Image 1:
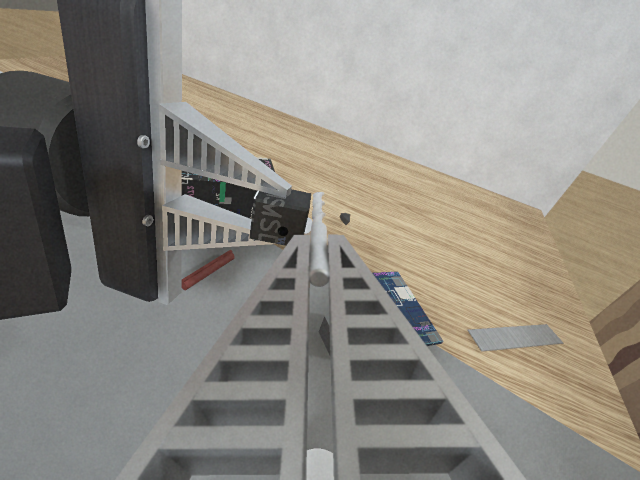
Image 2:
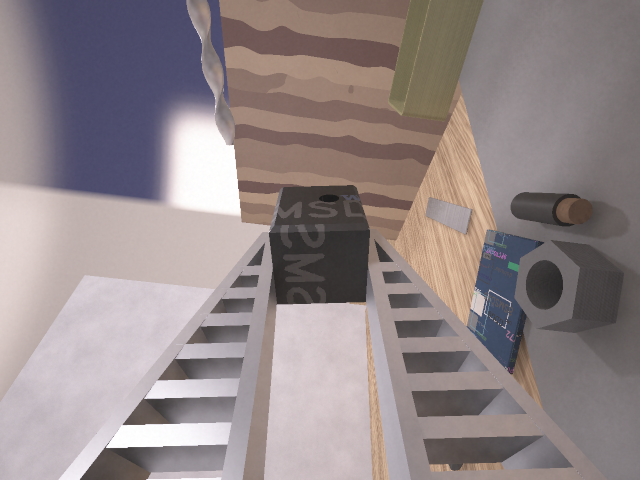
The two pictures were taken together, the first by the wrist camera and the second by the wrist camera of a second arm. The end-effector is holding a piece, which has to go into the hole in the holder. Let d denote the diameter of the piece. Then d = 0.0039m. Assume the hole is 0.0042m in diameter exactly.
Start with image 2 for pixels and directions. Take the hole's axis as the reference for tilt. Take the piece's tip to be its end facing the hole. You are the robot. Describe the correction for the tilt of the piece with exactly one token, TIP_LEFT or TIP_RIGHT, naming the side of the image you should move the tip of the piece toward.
TIP_LEFT

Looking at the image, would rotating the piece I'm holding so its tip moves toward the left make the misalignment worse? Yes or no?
No

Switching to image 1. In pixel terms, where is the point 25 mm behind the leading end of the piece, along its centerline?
[318, 222]

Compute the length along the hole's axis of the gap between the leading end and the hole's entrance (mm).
9.4

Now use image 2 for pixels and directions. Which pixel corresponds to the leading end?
[230, 144]

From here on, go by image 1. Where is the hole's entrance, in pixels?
[282, 231]

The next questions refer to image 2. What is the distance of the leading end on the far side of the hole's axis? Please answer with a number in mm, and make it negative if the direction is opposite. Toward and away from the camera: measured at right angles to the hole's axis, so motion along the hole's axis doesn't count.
12.5

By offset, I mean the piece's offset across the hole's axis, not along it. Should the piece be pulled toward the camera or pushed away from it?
pulled

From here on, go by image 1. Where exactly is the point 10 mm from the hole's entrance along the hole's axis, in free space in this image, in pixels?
[279, 244]

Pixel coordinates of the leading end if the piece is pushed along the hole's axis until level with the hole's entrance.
[319, 185]

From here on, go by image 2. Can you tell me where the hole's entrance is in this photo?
[329, 198]

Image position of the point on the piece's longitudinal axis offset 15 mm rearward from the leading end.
[212, 67]

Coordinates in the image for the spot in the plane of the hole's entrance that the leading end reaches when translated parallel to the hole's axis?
[236, 184]

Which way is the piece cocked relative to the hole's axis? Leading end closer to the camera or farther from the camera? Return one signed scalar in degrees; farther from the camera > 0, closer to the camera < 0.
-1

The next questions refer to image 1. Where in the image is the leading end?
[318, 194]

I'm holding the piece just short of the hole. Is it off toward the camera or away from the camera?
It's off toward the camera.

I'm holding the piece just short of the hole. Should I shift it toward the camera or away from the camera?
I should shift it away from the camera.
